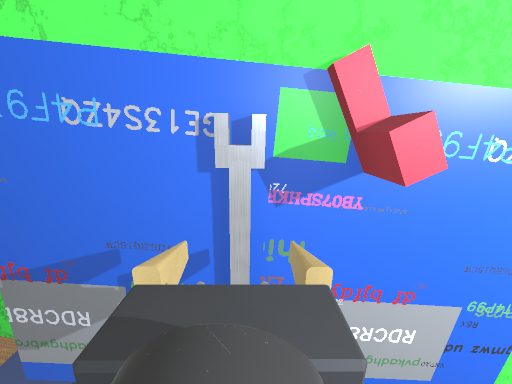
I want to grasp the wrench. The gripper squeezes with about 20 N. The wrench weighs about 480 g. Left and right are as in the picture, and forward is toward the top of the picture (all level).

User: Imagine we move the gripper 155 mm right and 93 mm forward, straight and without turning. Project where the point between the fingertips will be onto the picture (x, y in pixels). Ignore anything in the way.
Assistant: [463, 126]

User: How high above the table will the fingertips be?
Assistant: 47 mm

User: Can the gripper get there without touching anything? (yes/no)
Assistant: no

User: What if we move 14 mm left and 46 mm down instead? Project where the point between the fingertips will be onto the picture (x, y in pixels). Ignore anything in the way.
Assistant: [227, 225]

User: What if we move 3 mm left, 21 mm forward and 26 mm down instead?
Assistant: [237, 213]

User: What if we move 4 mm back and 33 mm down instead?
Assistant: [241, 234]
